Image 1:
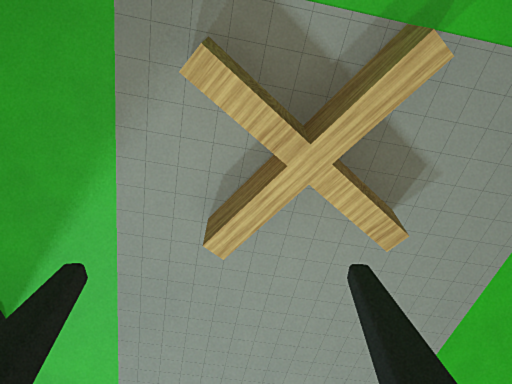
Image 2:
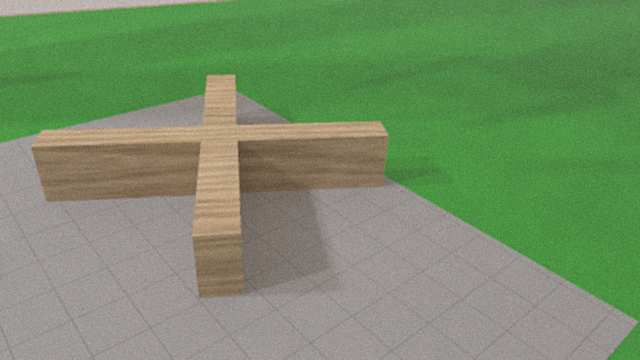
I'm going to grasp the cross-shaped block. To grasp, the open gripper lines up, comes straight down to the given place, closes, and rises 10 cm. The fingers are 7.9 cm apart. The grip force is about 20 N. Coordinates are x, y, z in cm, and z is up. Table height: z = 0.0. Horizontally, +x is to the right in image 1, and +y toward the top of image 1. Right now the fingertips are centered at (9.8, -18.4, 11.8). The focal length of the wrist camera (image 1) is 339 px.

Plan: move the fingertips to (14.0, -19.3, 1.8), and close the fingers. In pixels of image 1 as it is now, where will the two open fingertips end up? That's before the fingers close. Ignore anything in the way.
(237, 159) and (375, 160)

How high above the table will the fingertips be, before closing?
1.8 cm

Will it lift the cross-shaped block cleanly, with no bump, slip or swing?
Yes.
